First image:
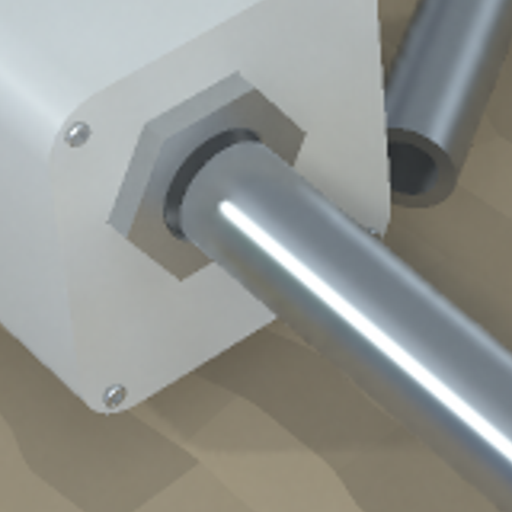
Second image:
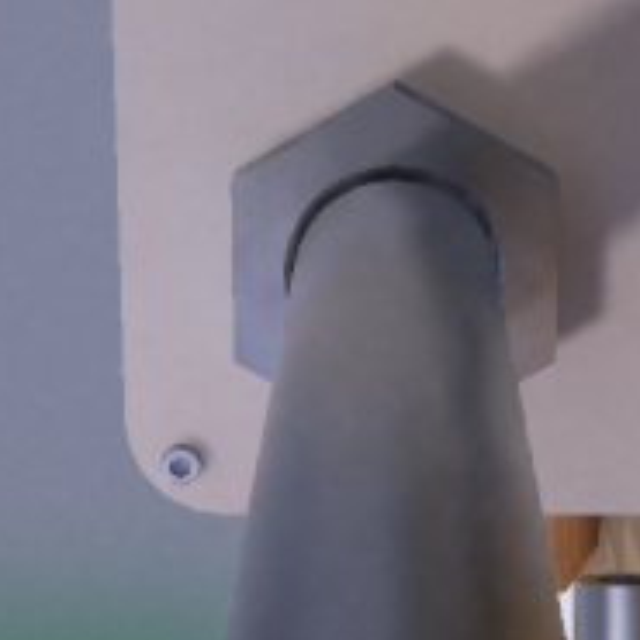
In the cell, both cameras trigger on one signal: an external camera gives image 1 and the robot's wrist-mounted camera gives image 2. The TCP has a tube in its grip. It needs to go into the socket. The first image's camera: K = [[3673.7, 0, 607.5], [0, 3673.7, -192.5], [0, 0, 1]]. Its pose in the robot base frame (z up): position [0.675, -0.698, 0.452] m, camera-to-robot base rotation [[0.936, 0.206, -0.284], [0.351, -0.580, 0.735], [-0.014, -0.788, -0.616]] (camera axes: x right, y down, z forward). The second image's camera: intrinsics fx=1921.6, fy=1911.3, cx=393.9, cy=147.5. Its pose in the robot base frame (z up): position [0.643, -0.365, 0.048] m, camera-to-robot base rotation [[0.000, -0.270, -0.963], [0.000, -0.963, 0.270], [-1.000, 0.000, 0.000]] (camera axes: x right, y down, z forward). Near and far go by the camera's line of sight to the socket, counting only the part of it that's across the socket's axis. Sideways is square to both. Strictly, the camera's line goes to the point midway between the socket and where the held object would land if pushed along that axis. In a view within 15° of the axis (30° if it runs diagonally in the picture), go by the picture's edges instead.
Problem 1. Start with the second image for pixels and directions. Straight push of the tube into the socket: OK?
Yes. It's lined up and straight, so slide it straight in.
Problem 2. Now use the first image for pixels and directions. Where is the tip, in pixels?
(228, 193)
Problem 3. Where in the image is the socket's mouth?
(217, 185)
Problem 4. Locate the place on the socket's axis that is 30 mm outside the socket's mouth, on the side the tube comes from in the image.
(335, 285)
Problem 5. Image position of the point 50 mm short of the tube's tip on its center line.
(430, 365)
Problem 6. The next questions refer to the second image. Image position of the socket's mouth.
(394, 273)
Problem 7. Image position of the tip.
(395, 279)
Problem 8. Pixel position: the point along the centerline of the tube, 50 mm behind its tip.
(395, 482)
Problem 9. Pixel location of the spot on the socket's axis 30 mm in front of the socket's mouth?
(395, 376)
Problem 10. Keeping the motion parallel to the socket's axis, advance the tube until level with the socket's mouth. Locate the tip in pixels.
(395, 271)
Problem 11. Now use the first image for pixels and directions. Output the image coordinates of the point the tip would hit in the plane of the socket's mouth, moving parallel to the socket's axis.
(218, 184)
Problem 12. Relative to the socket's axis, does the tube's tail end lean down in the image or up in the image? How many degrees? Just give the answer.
0.0°
